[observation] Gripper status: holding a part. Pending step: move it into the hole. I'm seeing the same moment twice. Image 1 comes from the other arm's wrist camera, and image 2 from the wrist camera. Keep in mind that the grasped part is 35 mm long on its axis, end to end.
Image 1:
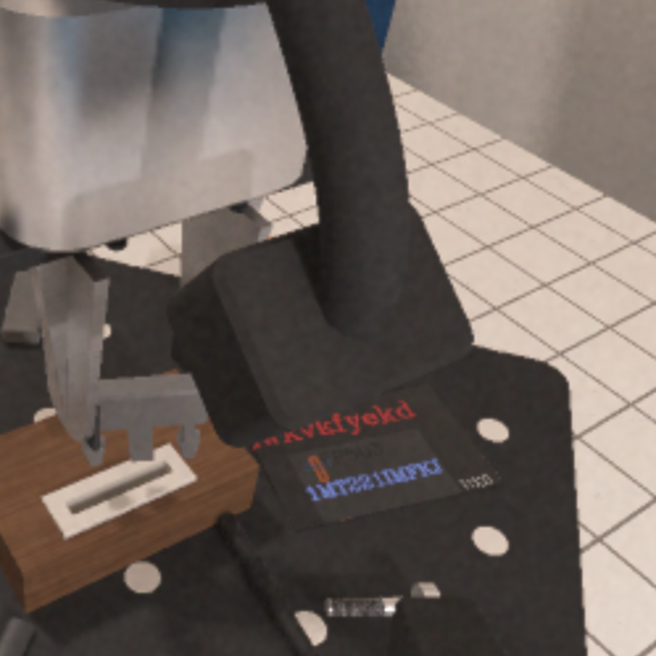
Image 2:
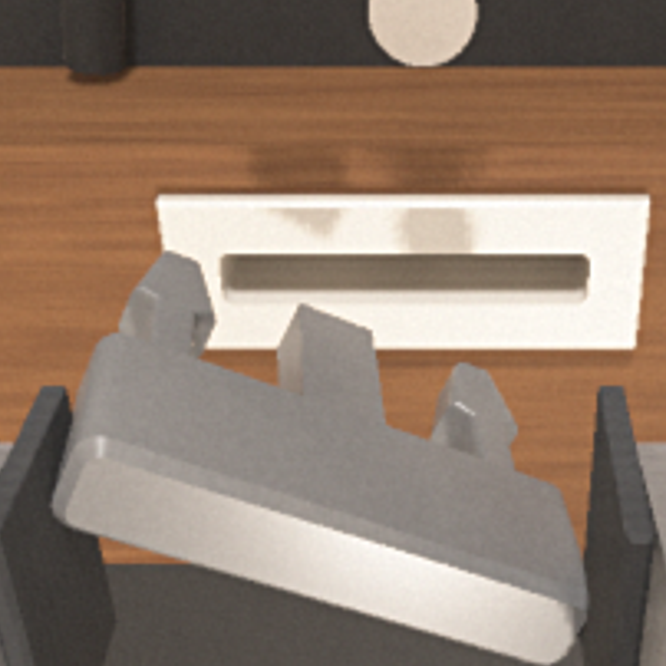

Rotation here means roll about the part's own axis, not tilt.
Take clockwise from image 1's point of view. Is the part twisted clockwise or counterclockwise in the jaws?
clockwise
